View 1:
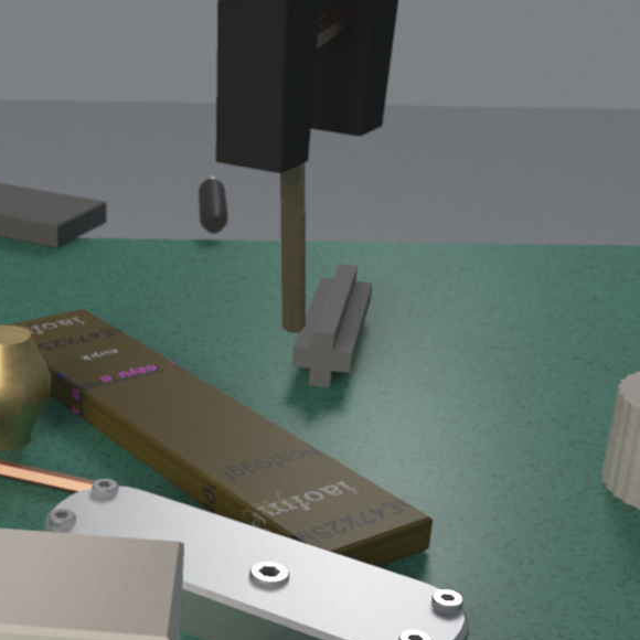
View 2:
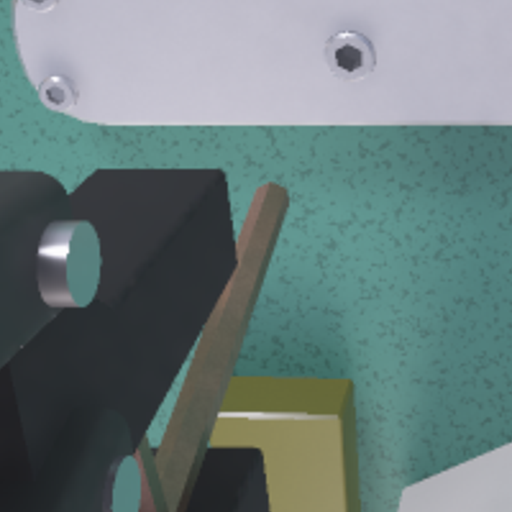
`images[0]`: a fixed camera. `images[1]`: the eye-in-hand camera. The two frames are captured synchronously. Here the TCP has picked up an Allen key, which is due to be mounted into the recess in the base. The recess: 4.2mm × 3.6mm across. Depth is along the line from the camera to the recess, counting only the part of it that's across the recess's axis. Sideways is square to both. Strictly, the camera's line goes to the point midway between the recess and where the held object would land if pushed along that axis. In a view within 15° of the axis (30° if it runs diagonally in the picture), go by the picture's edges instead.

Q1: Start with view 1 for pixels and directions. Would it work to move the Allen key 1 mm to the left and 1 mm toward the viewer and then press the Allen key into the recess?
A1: No. Tilt the Allen key's rear end 4 deg to the right and 10 deg away from the viewer, pivoting on its tip. Then make that move, and slide it straight in.
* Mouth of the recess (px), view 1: [269, 571]
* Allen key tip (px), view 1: [293, 328]
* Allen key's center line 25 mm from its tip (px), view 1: [292, 186]
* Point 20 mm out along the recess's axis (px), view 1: [277, 470]
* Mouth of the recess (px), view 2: [349, 58]
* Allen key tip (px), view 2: [273, 194]
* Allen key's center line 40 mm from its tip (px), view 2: [170, 481]
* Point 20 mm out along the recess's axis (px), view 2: [319, 112]
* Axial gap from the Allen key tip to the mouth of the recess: 46 mm
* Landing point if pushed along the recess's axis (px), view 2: [352, 51]
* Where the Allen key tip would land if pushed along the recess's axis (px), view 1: [274, 569]
